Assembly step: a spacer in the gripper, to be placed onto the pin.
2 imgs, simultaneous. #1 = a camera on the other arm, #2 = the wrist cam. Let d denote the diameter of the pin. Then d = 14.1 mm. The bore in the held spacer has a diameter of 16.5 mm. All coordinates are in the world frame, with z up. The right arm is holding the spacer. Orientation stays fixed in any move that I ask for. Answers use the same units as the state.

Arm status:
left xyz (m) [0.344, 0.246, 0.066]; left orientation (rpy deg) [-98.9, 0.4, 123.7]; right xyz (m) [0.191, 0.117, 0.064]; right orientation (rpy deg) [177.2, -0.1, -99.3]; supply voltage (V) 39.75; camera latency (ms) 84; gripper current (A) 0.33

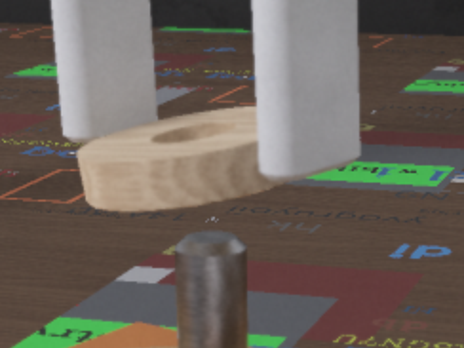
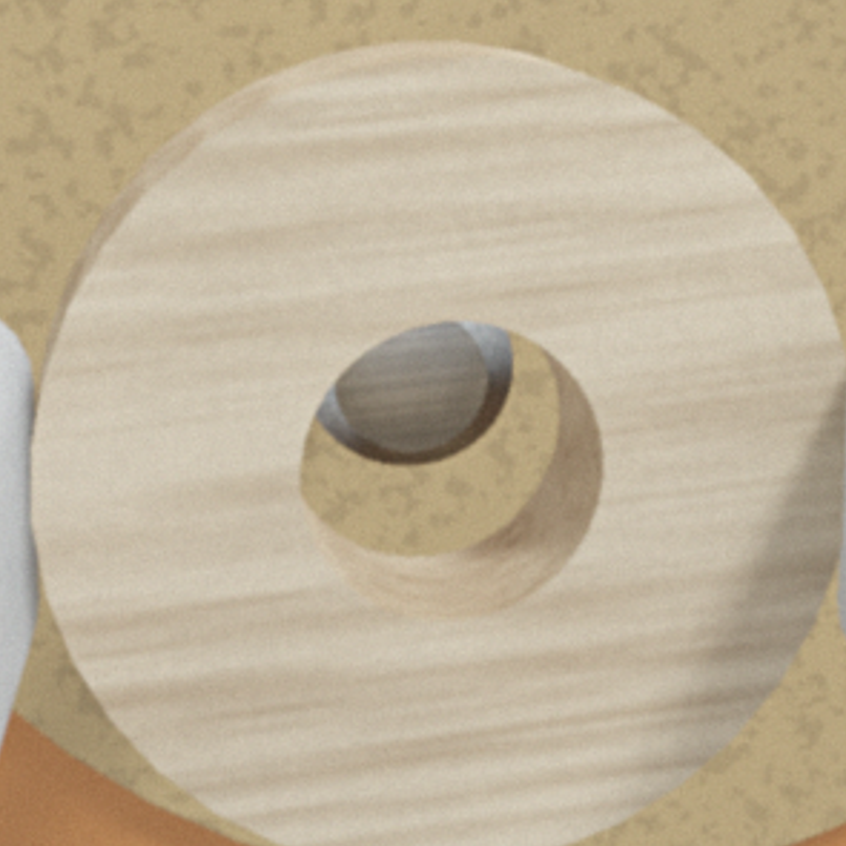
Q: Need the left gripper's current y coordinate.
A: 0.246 m
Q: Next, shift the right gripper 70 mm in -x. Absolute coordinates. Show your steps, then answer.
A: Now at [0.191, 0.117, 0.064]
Move by [-0.070, 0.000, 0.000]
x: 0.191 - 0.070 = 0.121
y: 0.117 + 0.000 = 0.117
z: 0.064 + 0.000 = 0.064
=> [0.121, 0.117, 0.064]
